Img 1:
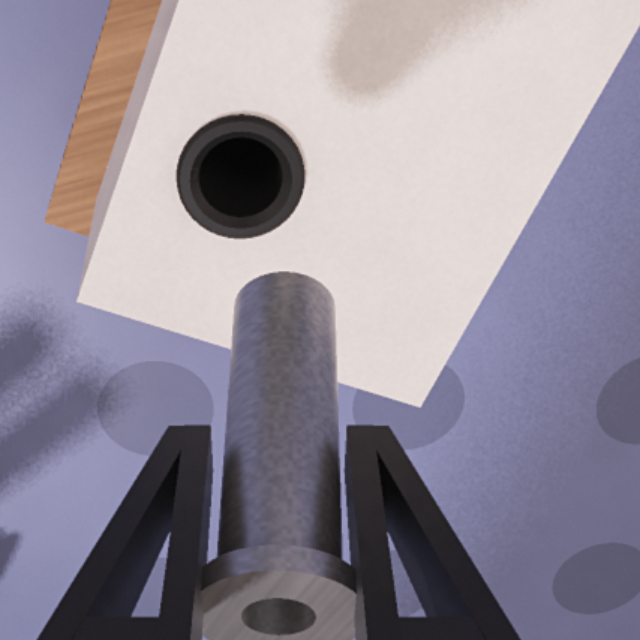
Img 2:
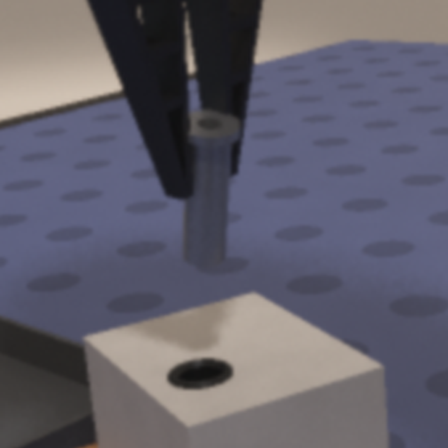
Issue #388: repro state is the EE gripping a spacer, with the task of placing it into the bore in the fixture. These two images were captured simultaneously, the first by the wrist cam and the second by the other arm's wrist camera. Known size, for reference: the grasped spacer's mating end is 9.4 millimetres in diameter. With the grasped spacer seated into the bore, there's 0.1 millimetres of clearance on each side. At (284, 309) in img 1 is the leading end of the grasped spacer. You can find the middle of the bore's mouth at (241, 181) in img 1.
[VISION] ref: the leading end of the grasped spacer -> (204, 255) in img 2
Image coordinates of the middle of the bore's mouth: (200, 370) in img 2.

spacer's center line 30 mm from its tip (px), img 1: (279, 596)
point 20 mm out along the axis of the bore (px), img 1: (250, 258)
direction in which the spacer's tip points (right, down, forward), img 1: [0.02, -0.74, 0.67]
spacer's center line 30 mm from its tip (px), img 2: (209, 131)
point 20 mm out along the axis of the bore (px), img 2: (191, 285)
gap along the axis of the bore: 26.4 mm
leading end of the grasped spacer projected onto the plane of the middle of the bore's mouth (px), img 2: (215, 368)
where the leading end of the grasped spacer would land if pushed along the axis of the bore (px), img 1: (265, 198)
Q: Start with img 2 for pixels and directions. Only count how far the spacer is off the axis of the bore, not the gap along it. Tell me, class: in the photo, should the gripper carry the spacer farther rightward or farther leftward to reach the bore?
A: It should carry it farther leftward.
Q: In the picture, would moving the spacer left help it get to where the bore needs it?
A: Yes
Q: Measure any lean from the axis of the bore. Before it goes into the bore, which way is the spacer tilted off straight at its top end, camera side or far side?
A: Camera side
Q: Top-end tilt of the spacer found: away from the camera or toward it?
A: The top end is tilted 14.5° toward the camera.
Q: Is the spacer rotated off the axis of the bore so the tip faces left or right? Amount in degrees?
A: left, 6.8 degrees
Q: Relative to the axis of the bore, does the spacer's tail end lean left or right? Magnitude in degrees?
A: right, 6.8 degrees
